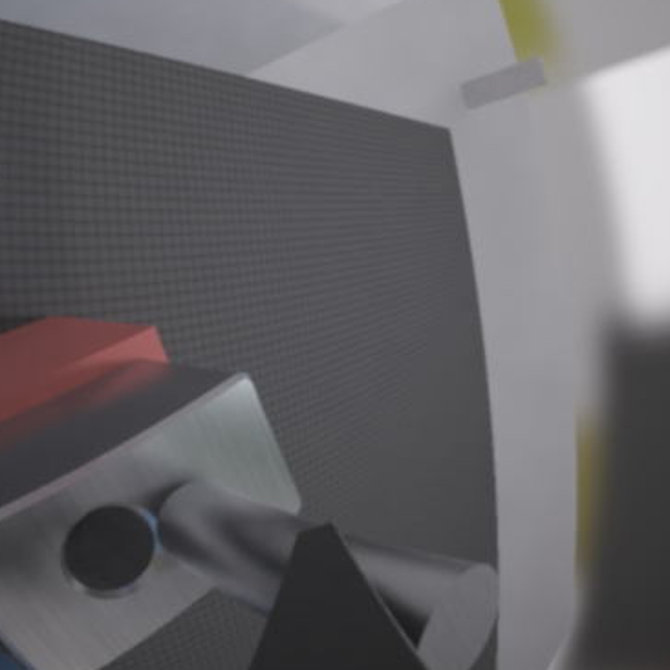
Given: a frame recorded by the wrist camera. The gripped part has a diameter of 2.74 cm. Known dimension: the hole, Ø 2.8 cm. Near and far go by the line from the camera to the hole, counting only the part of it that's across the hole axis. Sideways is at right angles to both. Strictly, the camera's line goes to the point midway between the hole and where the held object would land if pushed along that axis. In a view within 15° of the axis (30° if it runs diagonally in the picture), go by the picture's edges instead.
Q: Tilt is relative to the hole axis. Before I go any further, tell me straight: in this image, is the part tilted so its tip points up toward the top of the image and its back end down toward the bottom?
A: Yes
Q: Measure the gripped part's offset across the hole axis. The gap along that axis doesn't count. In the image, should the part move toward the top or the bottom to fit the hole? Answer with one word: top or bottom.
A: bottom
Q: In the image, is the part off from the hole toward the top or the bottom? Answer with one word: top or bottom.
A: top
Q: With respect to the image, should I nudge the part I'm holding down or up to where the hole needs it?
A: down
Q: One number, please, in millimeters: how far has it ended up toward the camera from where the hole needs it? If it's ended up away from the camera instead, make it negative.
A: -15.2 mm
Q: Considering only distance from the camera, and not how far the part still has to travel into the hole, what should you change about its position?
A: Move it closer to the camera
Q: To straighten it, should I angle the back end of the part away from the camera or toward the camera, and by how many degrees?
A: Away from the camera, 5 degrees
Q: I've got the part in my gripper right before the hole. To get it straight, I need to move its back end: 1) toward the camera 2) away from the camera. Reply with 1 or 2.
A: 2
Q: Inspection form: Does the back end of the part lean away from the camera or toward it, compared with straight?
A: The back end leans 5° toward the camera.
